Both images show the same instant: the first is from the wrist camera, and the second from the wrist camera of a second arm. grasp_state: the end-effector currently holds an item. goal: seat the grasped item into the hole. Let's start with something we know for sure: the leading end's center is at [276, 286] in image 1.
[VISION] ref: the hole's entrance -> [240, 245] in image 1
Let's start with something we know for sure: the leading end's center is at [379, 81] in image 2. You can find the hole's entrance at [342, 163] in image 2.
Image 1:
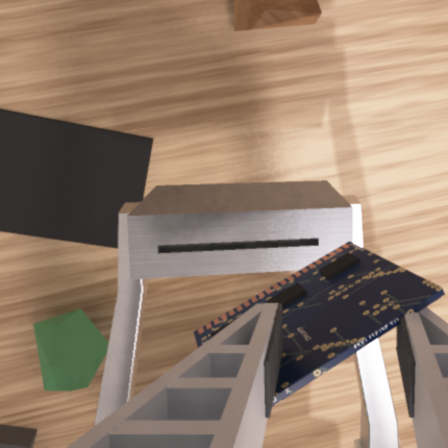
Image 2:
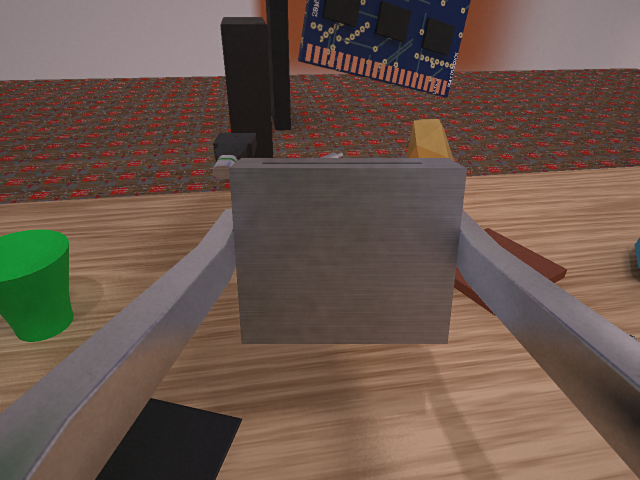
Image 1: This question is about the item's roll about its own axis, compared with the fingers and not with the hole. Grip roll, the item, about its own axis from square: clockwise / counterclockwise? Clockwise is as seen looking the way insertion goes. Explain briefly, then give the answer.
Across its leading end, its midline runs from [196, 333] to [349, 243]
Square in the fingers, that would run from [185, 294] to [357, 279]
So it's rolled about 26° counterclockwise
So: Counterclockwise

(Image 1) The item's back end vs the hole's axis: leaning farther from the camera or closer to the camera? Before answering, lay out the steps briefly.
Leading end at [276, 286]
30 mm back along its center line: [310, 324]
If it were straight, that would be at [284, 337]
The difference has a component of 8.3 px closer to the camera
At about 4.84 px/mm, that's 8.3 / 4.84 = 1.7 mm
Its back end leans asin(1.7 / 30) = 3° that way, so its leading end points farther from the camera
So: Closer

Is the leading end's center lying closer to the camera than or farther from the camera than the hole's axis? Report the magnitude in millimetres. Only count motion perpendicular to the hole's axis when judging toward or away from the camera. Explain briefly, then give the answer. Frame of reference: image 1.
Image 1: leading end at [276, 286], hole at [240, 245]
Image 2: leading end at [379, 81], hole at [342, 163]
Let g be the gap along the axis, d the offset away from image 1's camera, and s the offset to the right in image 1
s ≈ 8.4 mm
In image 1 it looks 10.1 mm out along the axis: 0.26 g + 0.96 d - 0.1 s = 10.1
In image 2 it looks 20.3 mm out along the axis: 0.99 g - 0.16 d + 0.02 s = 20.3
Solving: g = 21.2 mm, d = 5.6 mm
So: Farther, 5.6 mm

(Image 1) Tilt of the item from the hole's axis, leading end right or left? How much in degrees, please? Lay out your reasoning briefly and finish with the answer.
Leading end at [276, 286]
30 mm back along its center line: [310, 324]
If it were straight, that would be at [284, 337]
The difference has a component of 26.8 px right
At about 5.1 px/mm, that's 26.8 / 5.1 = 5.3 mm
Its back end leans asin(5.3 / 30) = 10° that way, so its leading end points left
So: Left, 10 deg

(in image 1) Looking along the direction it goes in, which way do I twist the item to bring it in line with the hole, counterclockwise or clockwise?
Twist it 25° clockwise.

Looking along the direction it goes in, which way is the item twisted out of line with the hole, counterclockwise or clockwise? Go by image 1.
It's twisted 25° counterclockwise out of line.
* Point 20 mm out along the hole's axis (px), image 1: [239, 266]
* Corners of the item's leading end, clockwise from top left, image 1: [194, 330], [348, 241], [350, 246], [197, 336]
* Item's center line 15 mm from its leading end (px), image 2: [391, 16]
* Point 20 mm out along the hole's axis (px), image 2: [343, 86]
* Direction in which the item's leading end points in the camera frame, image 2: [-0.17, 0.95, 0.26]
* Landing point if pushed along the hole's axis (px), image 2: [375, 166]
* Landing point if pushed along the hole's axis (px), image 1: [271, 262]

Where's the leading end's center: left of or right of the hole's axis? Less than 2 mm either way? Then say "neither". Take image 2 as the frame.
Right

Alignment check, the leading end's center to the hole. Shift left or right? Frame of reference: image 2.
Left
